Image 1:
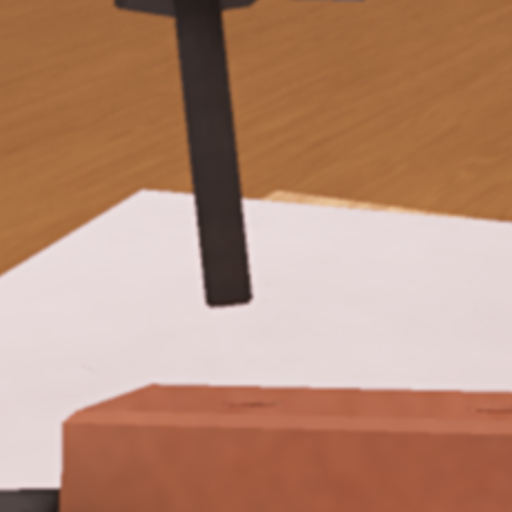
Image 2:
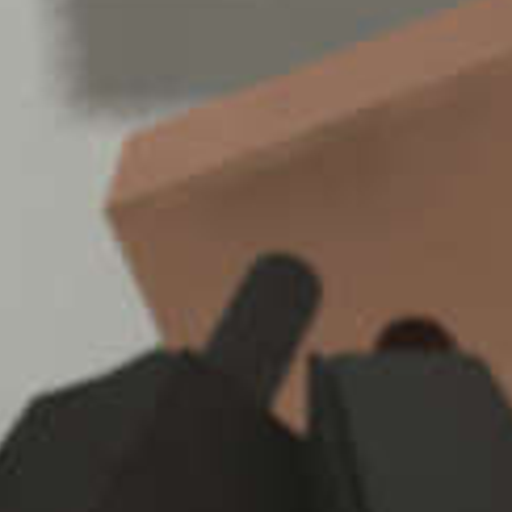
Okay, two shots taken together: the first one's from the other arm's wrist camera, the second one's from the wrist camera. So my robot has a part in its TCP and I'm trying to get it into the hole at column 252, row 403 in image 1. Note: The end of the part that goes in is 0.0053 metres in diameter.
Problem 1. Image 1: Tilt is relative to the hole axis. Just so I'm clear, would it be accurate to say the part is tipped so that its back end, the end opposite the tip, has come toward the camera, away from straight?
No
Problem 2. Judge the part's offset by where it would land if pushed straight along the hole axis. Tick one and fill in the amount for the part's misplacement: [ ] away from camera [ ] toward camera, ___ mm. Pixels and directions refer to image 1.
Away from camera, 11.6 mm
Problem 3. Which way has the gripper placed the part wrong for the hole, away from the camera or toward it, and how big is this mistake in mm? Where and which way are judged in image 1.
Away from the camera, 11.6 mm.
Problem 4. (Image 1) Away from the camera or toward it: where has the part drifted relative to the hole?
Away from it
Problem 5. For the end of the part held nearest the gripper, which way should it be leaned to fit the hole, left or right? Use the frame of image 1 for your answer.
right
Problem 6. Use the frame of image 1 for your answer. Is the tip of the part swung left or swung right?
It's swung right.
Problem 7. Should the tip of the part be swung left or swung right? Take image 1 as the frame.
It should be swung left.
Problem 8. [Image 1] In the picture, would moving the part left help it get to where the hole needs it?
No
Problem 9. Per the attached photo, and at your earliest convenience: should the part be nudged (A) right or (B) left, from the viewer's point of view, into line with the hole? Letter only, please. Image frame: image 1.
A
